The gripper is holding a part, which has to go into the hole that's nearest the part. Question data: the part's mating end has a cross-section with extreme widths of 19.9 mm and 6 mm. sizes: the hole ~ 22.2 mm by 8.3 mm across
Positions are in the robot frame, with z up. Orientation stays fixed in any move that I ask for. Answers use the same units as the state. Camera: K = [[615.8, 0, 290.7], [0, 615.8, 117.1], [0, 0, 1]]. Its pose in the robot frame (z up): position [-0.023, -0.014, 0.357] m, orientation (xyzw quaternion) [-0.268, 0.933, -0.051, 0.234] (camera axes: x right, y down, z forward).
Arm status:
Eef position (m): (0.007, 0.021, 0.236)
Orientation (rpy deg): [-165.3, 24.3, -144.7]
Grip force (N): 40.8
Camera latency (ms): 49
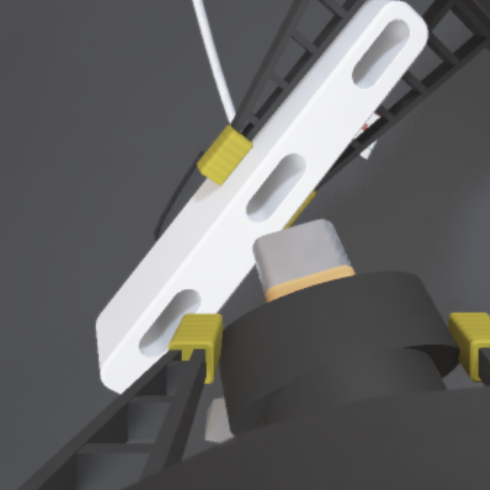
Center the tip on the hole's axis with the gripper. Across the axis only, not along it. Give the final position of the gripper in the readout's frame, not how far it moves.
(0.005, 0.017, 0.234)
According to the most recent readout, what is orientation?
[-165.3, 24.3, -144.7]
